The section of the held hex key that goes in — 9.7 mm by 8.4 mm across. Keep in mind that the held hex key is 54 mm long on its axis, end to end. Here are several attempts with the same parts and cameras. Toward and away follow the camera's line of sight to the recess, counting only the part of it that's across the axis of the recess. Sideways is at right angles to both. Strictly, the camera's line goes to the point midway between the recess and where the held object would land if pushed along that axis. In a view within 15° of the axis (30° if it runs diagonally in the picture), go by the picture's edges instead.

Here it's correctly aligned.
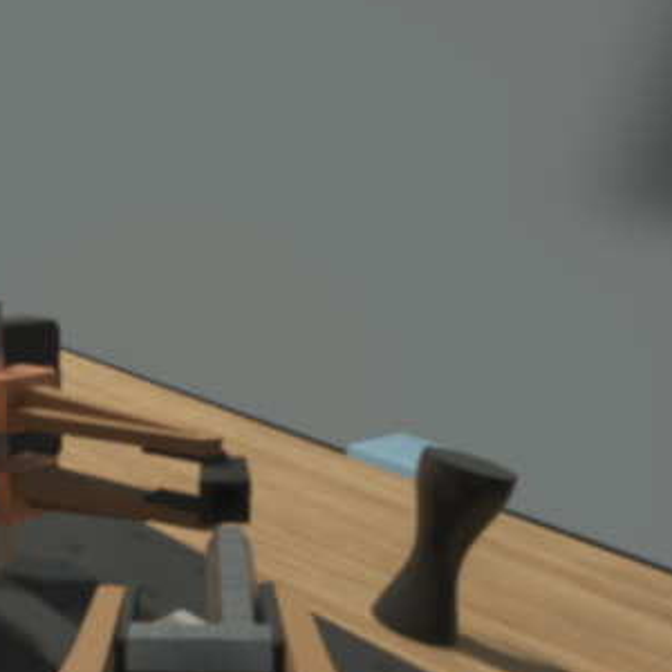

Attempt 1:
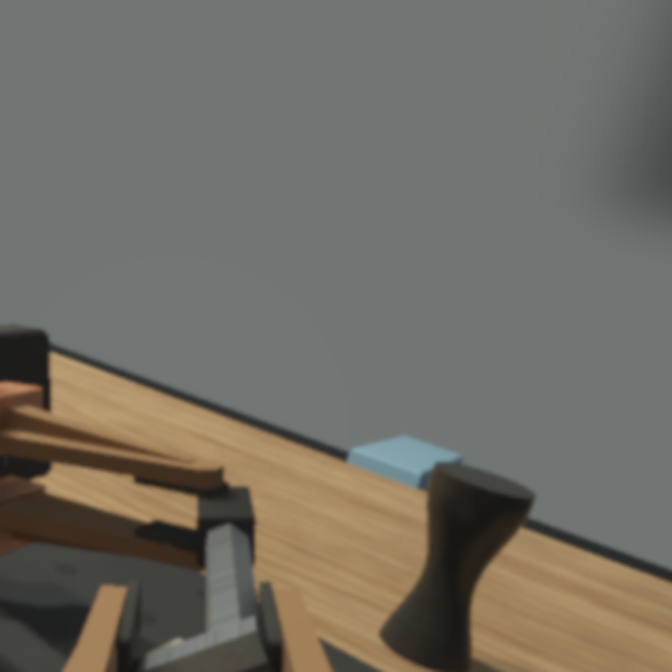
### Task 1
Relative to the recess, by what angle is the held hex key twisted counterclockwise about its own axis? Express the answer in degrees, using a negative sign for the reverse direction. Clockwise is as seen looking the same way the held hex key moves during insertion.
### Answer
22

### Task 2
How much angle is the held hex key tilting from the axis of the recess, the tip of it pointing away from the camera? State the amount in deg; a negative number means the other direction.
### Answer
0

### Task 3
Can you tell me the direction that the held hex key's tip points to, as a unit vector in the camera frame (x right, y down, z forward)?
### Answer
[0.03, -0.23, 0.97]

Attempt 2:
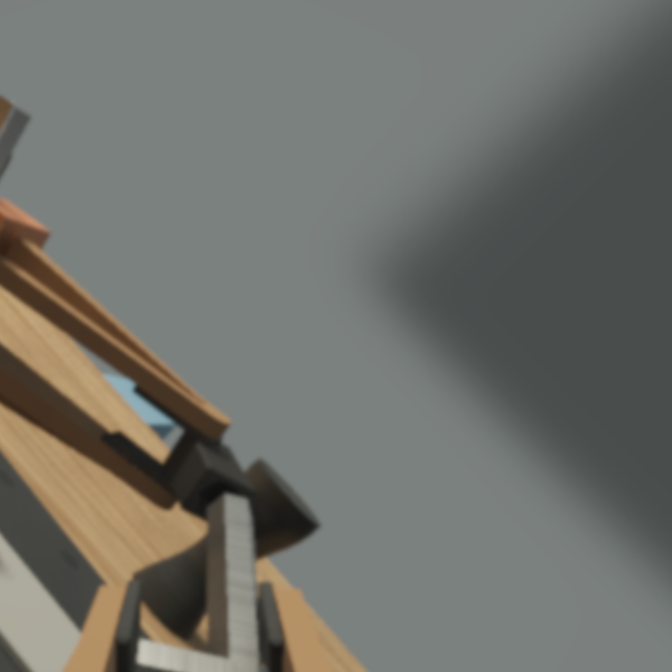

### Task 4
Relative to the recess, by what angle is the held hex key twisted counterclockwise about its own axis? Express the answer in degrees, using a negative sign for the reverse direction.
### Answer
18

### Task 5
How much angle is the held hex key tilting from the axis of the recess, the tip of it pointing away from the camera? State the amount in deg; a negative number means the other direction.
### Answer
-2

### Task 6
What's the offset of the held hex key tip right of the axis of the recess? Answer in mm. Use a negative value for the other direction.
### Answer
1

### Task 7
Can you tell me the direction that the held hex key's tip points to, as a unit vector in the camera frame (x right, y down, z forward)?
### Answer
[0.04, -0.50, 0.86]

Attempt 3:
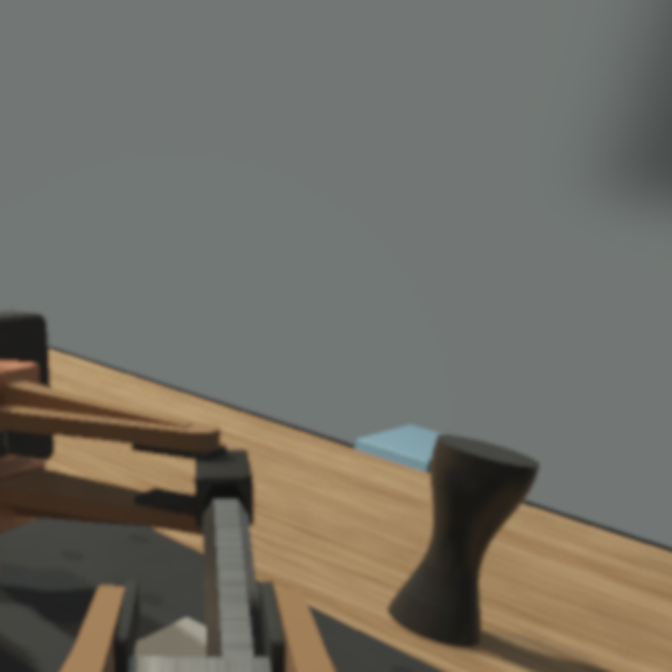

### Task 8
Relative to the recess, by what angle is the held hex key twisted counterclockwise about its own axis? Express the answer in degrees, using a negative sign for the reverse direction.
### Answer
-2

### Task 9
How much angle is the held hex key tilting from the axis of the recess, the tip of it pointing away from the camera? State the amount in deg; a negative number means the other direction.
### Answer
-15

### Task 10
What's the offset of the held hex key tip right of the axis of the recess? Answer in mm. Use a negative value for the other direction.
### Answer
0

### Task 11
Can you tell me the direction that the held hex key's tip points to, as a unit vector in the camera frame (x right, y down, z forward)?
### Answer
[0.02, -0.47, 0.88]

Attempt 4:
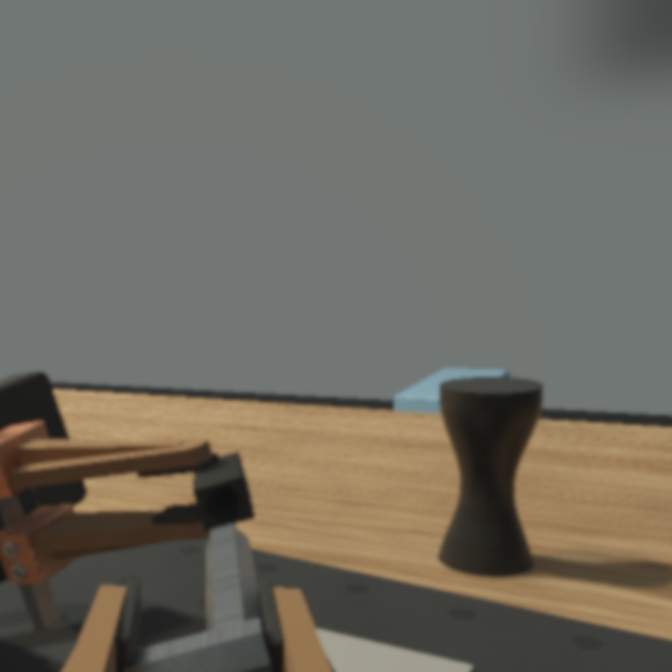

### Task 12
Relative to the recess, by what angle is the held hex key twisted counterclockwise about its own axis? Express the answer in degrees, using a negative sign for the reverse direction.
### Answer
0

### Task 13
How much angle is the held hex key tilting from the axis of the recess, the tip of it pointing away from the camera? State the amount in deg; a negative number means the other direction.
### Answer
0

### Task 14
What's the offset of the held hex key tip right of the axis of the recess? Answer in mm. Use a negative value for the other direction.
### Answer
0

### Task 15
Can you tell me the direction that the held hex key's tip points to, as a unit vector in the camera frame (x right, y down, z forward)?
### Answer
[0.03, -0.23, 0.97]

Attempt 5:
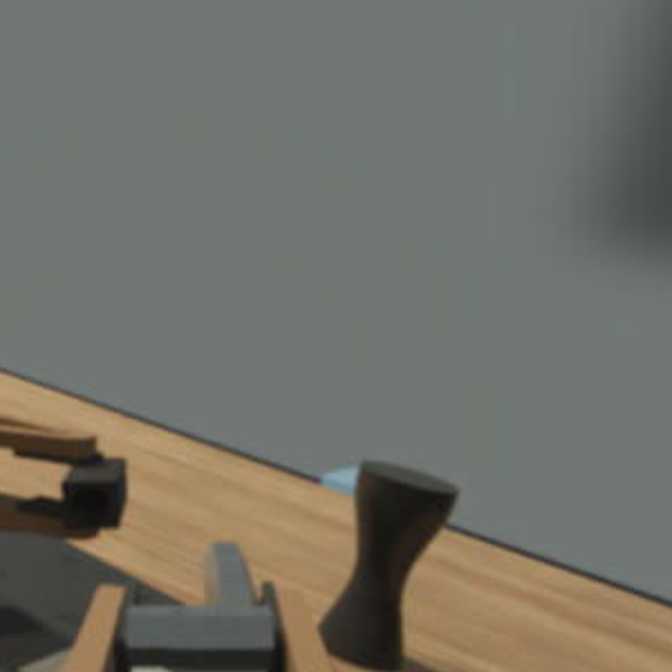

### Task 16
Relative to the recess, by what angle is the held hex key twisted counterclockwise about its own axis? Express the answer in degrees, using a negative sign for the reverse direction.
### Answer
-1

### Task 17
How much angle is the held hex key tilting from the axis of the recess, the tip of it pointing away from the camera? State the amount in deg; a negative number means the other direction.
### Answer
5

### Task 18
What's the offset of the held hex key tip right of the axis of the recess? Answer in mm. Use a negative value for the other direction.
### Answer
31

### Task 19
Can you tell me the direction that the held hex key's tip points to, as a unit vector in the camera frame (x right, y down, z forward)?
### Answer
[0.01, -0.09, 1.00]
